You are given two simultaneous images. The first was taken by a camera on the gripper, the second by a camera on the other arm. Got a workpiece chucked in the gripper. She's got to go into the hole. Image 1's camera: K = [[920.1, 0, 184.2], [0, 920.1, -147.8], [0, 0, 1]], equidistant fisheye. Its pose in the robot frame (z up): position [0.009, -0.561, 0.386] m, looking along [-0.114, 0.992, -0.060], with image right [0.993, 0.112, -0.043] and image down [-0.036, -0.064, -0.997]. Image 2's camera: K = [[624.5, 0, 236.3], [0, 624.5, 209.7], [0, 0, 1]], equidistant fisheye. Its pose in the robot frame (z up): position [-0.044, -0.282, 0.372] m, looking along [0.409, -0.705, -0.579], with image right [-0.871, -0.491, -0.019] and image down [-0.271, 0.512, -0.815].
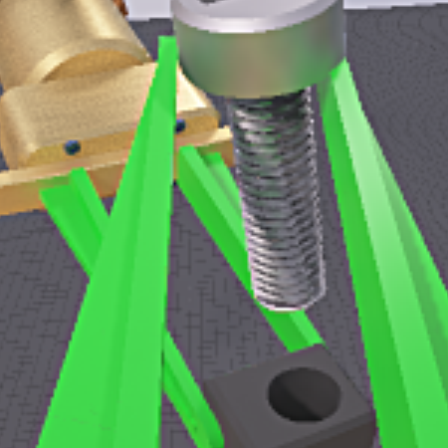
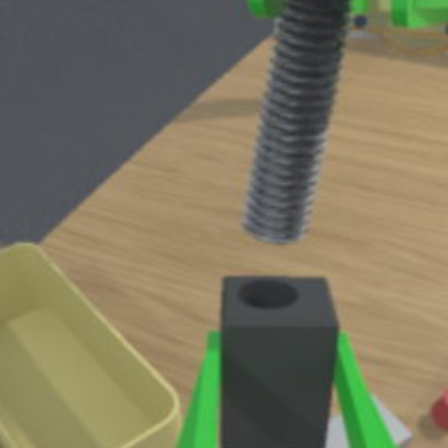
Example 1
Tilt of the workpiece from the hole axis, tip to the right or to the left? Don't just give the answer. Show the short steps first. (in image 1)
Tip at [289, 289]
50 mm back along its center line: [267, 93]
If it were straight, that would be at [312, 95]
The difference has a component of 45.2 px to the left
At about 5.41 px/mm, that's 45.2 / 5.41 = 8.4 mm
Its rear end leans asin(8.4 / 50) = 10° that way, so its tip points to the right
Answer: right
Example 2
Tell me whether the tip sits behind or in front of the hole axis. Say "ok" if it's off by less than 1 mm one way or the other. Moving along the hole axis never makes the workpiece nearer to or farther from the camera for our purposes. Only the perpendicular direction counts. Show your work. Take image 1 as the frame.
Image 1: tip at [289, 289], hole at [304, 394]
Image 2: tip at [273, 229], hole at [267, 293]
Let g be the gap along the axis, d the offset away from image 1's camera, and s the offset to the right in image 1
s ≈ -6.7 mm
In image 1 it looks 22.4 mm out along the axis: 0.64 g + 0.77 d + 0.02 s = 22.4
In image 2 it looks 15.2 mm out along the axis: 0.88 g - 0.41 d + 0.25 s = 15.2
Solving: g = 23.7 mm, d = 9.6 mm
Answer: behind
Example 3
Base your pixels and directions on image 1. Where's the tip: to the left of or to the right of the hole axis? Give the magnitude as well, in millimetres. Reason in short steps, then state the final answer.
Tip at [289, 289], hole at [304, 394]
Gap along the axis ≈ 23.7 mm
Pushed straight in, it lands at [279, 360]
Its miss has a component of 29.9 px to the left
Scale that way ≈ 4.48 px/mm
Offset = 29.9 / 4.48 = 6.7 mm
Answer: 6.7 mm left
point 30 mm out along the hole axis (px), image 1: [320, 303]
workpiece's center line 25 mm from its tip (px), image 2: [293, 129]
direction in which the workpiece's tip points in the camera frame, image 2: [-0.15, 0.88, 0.44]
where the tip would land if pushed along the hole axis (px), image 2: [269, 316]
